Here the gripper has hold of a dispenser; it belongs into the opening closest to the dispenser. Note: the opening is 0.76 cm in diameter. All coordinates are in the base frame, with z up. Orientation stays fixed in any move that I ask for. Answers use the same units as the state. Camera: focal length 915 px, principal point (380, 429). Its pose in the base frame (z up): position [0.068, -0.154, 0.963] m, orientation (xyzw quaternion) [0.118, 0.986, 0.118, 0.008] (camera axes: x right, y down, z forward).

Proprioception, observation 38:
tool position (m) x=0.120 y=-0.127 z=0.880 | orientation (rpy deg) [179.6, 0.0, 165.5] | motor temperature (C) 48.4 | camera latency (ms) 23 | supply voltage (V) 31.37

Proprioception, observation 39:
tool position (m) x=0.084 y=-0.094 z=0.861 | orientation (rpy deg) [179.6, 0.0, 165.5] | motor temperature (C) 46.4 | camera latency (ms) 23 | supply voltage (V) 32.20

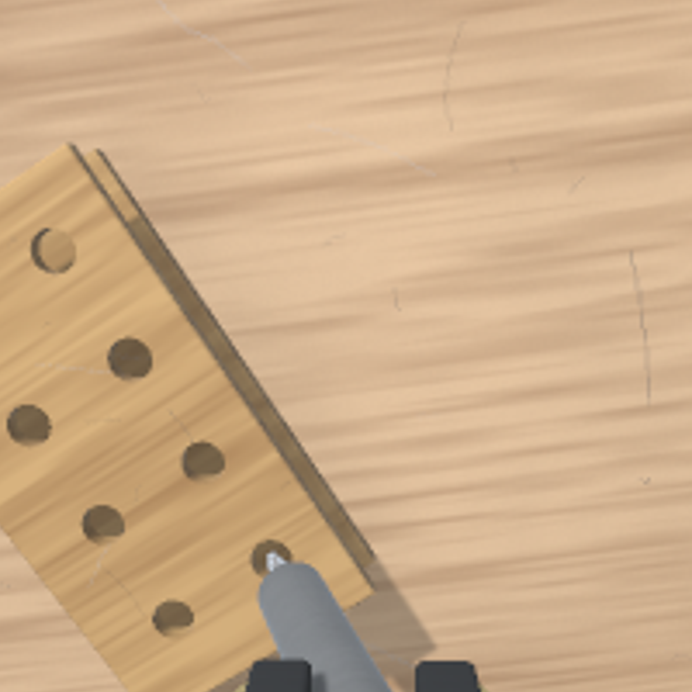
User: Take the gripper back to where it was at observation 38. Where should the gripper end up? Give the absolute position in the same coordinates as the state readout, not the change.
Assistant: x=0.120 y=-0.127 z=0.880

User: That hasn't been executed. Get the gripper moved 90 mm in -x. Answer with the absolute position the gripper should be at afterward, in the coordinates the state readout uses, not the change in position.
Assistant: x=-0.006 y=-0.094 z=0.861
